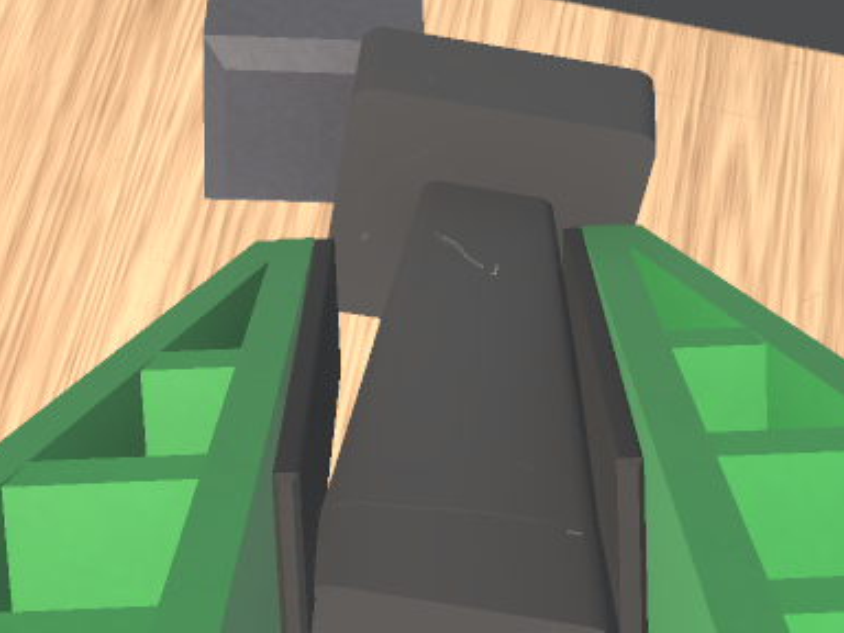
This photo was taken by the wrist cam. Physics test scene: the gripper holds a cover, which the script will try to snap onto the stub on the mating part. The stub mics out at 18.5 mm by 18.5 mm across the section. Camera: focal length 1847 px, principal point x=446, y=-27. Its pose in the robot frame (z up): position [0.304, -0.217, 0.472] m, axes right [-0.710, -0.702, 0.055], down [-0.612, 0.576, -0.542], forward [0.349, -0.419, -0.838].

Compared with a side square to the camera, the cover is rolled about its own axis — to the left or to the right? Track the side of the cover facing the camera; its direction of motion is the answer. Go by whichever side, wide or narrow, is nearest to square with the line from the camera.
right
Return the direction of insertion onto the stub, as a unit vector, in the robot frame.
[0.66, -0.66, -0.37]
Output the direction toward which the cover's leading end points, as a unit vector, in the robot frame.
[0.58, -0.72, -0.39]
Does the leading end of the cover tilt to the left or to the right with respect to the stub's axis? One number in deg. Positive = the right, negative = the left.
+6
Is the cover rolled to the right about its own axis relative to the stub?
yes
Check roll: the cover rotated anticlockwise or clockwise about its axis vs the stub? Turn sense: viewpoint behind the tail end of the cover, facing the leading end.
clockwise
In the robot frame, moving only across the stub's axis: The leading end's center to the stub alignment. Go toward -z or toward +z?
+z
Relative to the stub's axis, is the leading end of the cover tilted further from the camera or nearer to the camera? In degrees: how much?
further, 2°
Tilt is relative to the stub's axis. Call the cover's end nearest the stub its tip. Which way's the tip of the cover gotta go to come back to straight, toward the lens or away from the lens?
Toward
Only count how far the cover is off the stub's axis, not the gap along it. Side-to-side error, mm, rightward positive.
15.1 mm
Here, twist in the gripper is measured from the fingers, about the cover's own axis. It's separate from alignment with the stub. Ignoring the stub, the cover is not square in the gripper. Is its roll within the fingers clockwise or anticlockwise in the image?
Clockwise
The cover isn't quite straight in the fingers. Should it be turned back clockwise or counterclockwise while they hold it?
It should be turned back counterclockwise, 11 degrees.
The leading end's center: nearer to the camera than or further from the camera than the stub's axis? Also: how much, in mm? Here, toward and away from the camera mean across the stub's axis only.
further, 1.3 mm
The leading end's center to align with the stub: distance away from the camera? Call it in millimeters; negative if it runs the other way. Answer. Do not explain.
-1.3
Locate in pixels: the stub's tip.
x=310, y=138
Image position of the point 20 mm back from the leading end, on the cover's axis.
x=473, y=326
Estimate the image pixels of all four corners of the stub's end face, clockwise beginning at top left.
x=225, y=69, x=399, y=75, x=390, y=203, x=225, y=198
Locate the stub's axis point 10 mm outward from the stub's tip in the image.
x=306, y=219
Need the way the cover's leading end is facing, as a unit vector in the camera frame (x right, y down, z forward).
[0.07, -0.56, 0.83]
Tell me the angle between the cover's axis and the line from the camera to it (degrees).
40°
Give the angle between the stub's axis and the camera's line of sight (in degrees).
41°
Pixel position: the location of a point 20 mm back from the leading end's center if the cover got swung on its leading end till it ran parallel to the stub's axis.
x=498, y=331
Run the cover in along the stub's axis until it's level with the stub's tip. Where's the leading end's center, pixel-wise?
x=486, y=147
